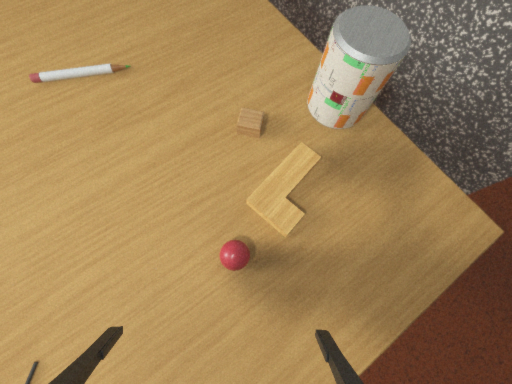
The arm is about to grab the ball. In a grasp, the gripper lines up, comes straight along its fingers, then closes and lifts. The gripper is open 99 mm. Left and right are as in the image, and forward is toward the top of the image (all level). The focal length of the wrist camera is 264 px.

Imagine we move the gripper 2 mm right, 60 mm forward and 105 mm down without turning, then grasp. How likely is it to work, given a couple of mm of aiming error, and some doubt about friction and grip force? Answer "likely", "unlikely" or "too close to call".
too close to call

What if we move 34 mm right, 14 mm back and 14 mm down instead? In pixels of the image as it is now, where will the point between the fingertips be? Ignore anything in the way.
(282, 354)

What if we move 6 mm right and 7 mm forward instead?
(232, 315)
